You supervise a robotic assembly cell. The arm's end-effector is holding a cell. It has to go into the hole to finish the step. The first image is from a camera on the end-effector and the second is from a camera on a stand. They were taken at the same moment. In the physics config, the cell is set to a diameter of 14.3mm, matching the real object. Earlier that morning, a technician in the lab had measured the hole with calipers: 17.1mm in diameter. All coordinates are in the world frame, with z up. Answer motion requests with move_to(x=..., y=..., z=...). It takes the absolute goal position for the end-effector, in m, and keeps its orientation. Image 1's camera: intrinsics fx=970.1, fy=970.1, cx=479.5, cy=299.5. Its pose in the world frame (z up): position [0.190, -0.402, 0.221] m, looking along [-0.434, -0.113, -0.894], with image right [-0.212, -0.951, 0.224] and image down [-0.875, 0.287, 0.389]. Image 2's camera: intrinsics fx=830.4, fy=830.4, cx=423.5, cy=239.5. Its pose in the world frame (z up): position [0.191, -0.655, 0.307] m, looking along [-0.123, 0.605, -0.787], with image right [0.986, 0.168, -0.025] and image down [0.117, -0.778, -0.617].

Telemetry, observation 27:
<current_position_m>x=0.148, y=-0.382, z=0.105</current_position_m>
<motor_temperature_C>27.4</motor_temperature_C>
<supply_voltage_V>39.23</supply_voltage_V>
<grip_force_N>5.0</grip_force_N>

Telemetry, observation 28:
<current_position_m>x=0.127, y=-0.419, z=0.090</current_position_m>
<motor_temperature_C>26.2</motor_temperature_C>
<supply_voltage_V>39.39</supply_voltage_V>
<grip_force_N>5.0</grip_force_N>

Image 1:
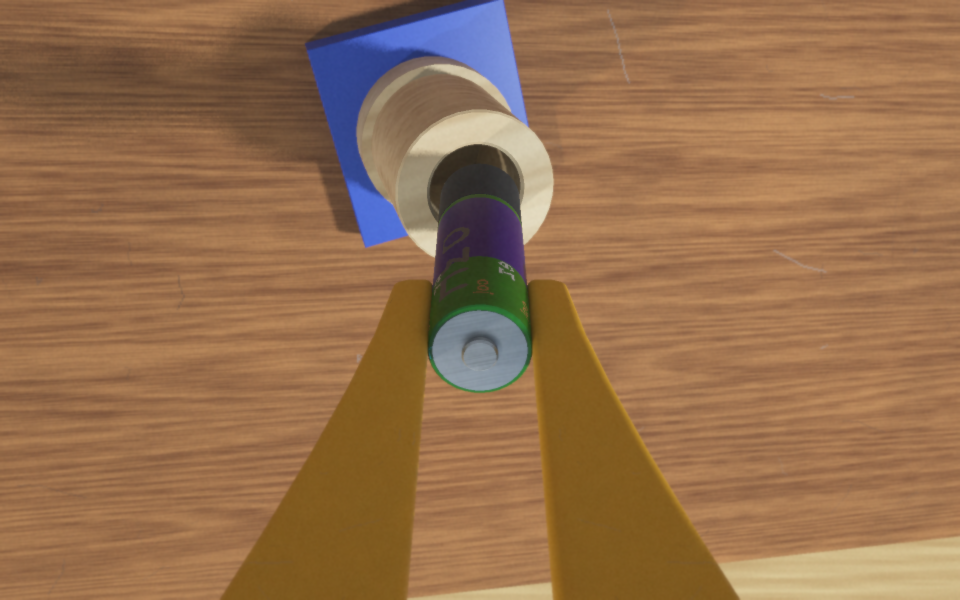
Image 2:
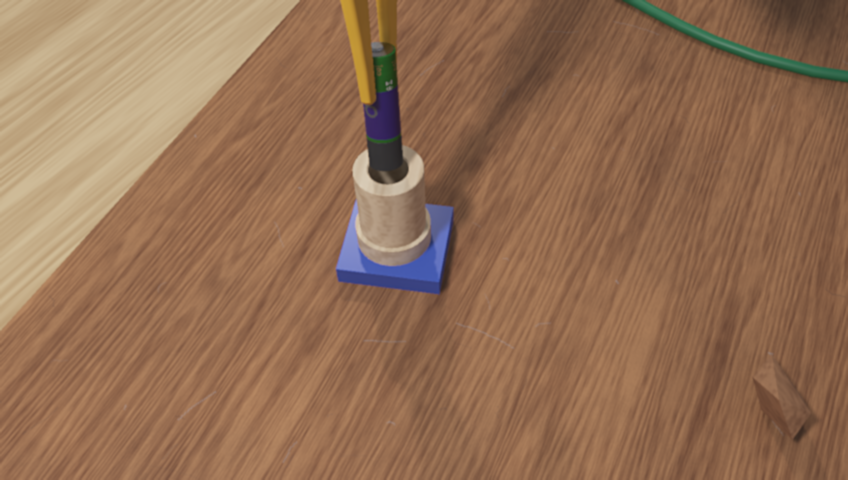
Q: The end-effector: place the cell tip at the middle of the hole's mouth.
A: move_to(x=0.128, y=-0.419, z=0.087)
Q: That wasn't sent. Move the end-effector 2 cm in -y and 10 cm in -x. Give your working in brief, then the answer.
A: Now at x=0.127, y=-0.419, z=0.090
Move by x=-0.100, y=-0.020, z=0.000
x: 0.127 - 0.100 = 0.027
y: -0.419 - 0.020 = -0.439
z: 0.090 + 0.000 = 0.090
Answer: move_to(x=0.027, y=-0.439, z=0.090)
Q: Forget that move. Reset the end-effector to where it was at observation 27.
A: move_to(x=0.148, y=-0.382, z=0.105)
